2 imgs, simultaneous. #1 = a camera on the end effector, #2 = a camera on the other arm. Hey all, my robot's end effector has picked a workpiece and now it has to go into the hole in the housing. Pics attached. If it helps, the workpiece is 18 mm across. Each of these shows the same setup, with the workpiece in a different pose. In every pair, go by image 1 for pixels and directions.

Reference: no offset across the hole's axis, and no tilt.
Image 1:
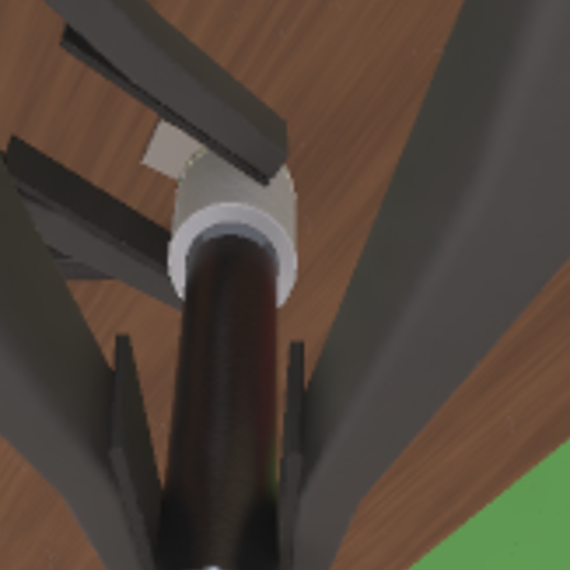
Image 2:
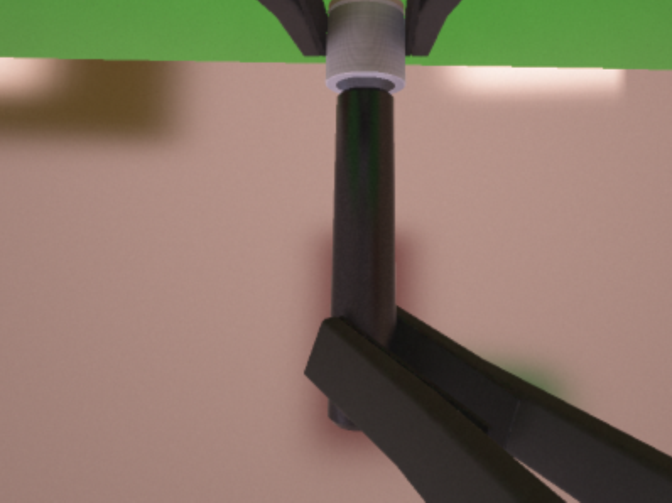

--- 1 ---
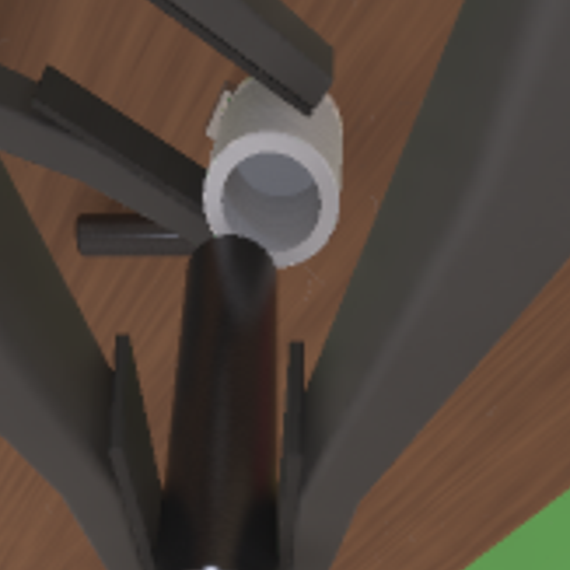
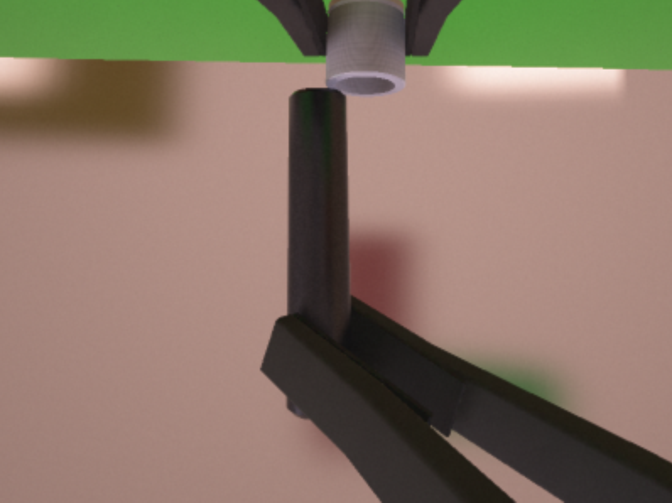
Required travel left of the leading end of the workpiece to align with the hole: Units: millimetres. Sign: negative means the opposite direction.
-5.0
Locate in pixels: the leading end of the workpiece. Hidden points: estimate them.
(232, 275)
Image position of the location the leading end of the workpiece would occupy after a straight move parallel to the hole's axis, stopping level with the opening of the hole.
(233, 269)
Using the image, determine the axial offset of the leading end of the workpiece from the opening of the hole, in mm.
2.1 mm

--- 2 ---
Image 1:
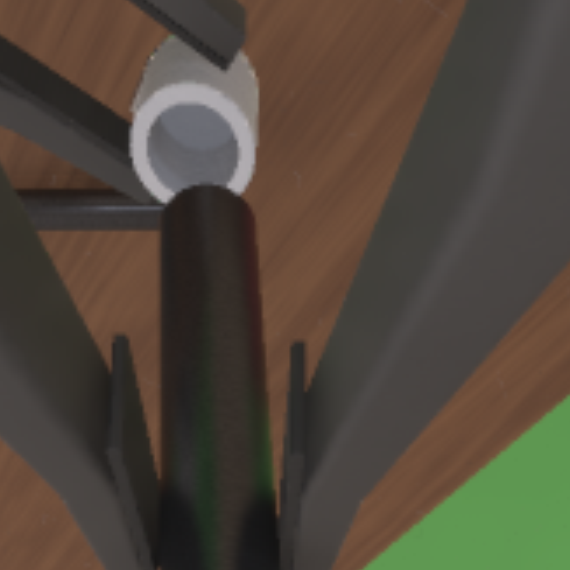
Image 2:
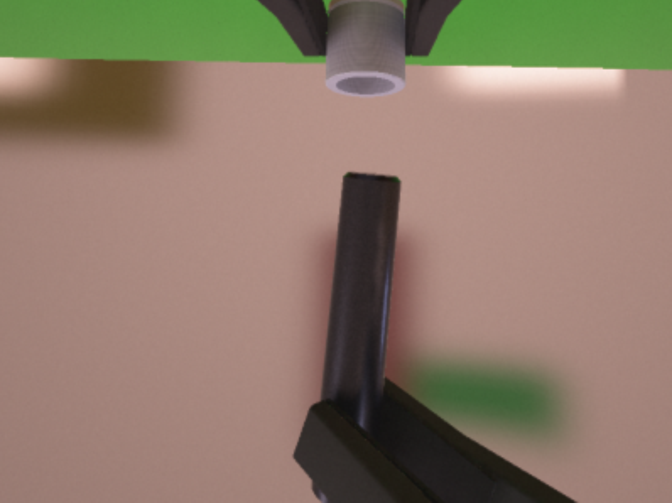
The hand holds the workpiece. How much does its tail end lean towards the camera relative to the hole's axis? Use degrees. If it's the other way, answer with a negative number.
-8
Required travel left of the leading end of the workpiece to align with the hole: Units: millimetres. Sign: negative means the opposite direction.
4.4
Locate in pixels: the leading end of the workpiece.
(207, 223)
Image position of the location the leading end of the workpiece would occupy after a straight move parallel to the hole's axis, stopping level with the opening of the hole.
(215, 154)
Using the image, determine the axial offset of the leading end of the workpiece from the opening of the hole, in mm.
27.1 mm

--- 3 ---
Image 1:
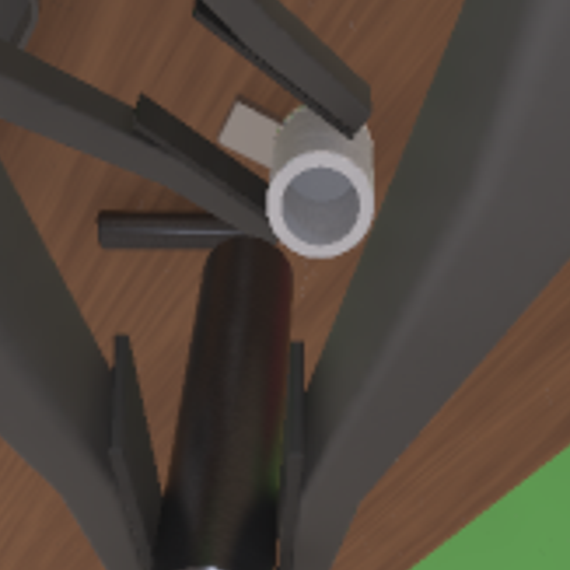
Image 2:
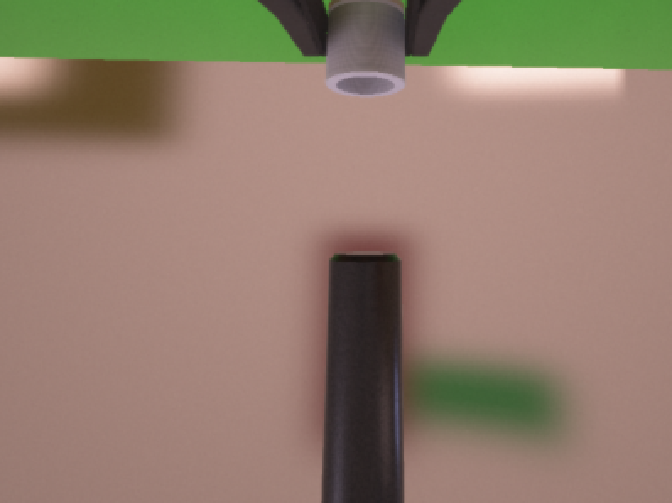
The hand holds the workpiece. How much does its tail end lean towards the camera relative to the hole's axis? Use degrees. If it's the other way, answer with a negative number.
0
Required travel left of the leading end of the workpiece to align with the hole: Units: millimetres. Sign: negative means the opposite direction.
-14.2
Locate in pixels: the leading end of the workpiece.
(248, 276)
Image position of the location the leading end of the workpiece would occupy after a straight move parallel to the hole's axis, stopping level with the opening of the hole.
(262, 158)
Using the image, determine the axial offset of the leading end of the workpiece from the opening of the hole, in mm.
49.1 mm

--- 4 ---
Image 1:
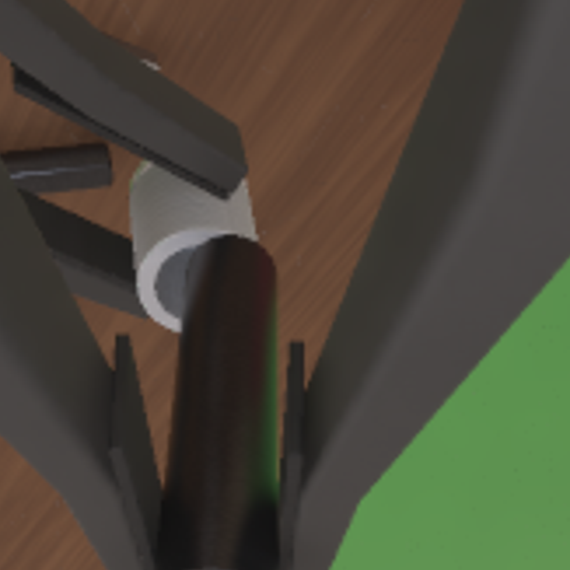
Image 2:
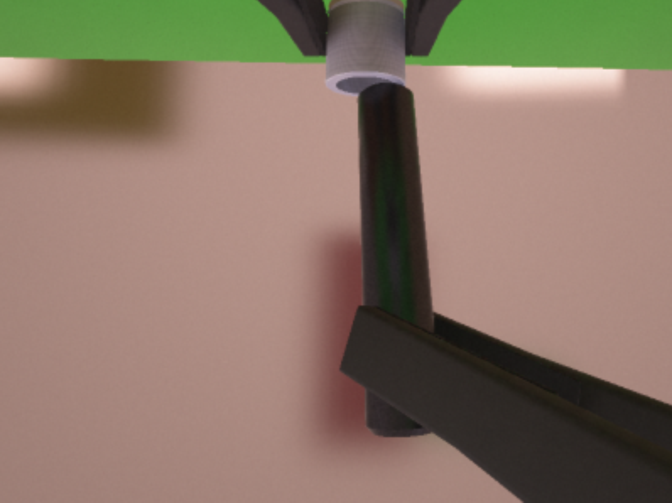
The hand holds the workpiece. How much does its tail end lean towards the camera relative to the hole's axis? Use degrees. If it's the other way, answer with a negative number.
10
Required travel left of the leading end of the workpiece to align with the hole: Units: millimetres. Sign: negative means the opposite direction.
6.4
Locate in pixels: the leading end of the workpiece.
(232, 275)
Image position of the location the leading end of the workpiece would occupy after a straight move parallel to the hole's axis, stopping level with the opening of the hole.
(231, 269)
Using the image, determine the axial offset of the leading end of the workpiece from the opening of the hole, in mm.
1.7 mm

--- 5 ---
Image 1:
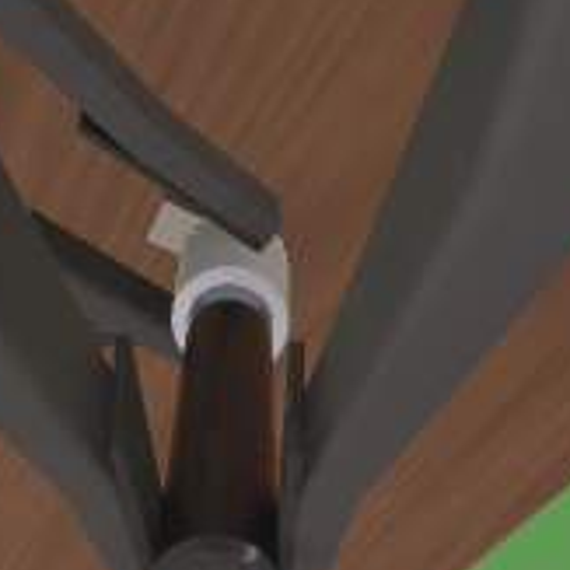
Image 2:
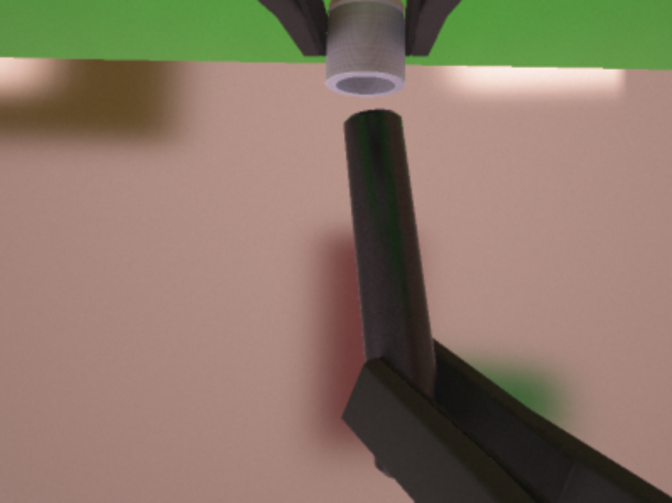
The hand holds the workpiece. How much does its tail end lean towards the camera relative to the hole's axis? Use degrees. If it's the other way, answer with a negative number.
8
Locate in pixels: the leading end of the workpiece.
(229, 340)
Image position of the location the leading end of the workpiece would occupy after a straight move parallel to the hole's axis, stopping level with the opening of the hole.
(230, 314)
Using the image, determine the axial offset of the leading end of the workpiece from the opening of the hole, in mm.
10.5 mm
